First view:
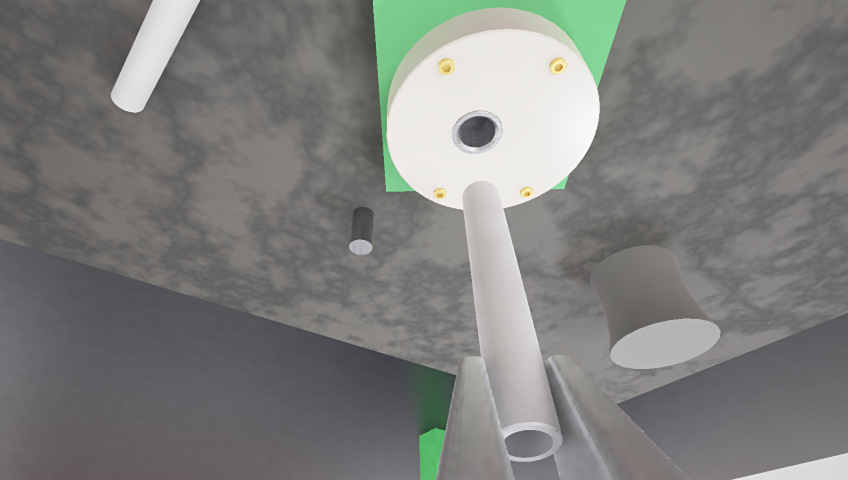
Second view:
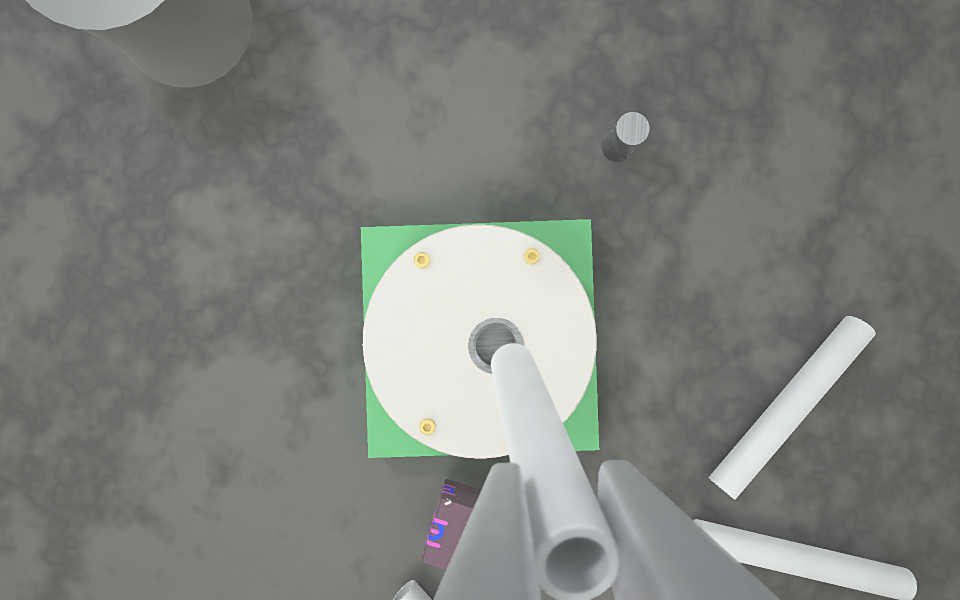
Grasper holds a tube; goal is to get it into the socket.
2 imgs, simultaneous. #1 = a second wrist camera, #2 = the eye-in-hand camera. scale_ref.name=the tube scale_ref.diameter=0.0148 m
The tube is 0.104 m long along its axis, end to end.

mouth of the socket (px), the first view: (477, 134)
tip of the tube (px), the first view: (480, 197)
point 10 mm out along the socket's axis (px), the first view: (479, 147)
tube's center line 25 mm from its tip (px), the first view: (487, 232)
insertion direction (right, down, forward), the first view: [-0.03, -0.75, 0.66]
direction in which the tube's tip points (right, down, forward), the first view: [0.01, -0.59, 0.81]
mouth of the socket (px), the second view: (496, 346)
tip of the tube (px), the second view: (512, 364)
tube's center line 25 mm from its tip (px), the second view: (521, 390)
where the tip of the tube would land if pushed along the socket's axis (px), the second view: (506, 352)
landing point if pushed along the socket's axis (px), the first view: (469, 128)

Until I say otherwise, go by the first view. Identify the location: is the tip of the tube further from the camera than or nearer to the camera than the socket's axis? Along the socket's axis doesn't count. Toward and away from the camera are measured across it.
nearer

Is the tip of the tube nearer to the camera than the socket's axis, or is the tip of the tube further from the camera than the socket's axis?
nearer

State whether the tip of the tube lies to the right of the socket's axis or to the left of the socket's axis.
left

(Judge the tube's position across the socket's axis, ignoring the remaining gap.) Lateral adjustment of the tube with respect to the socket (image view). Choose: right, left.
Right

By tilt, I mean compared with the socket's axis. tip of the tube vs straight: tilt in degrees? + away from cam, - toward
+13°

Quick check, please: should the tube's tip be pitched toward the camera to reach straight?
Yes

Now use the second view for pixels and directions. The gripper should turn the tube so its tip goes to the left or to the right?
So the tip goes to the right.

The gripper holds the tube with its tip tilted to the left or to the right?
The tip is tilted to the left.

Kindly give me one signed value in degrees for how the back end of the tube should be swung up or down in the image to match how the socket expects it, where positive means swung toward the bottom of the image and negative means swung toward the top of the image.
-13°

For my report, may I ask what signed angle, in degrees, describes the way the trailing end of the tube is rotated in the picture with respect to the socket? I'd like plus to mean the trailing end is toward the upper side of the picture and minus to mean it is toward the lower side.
-13°
